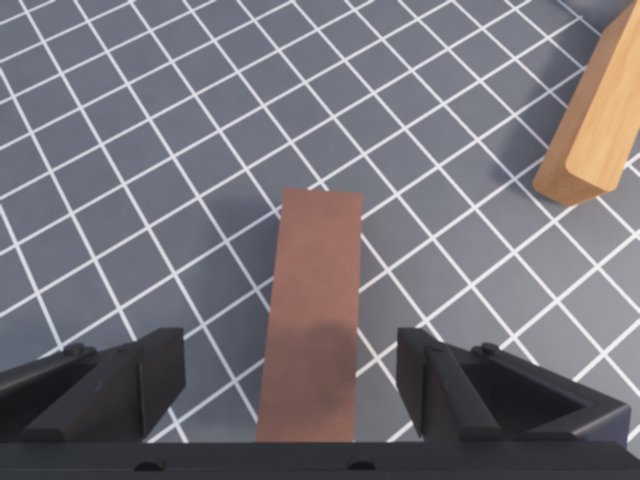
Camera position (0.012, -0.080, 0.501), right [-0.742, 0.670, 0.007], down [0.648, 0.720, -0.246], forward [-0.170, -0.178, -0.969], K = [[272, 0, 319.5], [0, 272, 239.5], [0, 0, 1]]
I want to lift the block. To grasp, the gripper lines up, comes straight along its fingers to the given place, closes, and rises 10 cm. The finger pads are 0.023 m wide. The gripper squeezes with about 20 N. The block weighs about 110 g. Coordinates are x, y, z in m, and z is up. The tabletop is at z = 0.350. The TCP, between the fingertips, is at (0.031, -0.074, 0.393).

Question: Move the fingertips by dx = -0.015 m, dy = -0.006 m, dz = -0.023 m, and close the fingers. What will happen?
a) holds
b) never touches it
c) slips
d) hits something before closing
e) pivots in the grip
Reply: a

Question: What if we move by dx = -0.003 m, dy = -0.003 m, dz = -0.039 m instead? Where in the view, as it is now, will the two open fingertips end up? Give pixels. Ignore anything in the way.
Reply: (223, 335) and (375, 334)

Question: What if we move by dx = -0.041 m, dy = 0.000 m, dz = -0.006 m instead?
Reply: (273, 283) and (461, 283)

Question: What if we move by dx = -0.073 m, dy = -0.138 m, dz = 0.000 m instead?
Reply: (145, 34) and (300, 35)

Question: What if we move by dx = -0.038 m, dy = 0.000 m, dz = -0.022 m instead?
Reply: (274, 290) and (439, 290)

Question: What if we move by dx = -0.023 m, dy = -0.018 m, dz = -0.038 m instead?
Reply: (234, 286) and (381, 286)

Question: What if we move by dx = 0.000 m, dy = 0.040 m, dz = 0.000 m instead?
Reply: (252, 449) and (479, 448)

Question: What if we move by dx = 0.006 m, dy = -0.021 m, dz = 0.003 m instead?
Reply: (134, 323) and (346, 323)
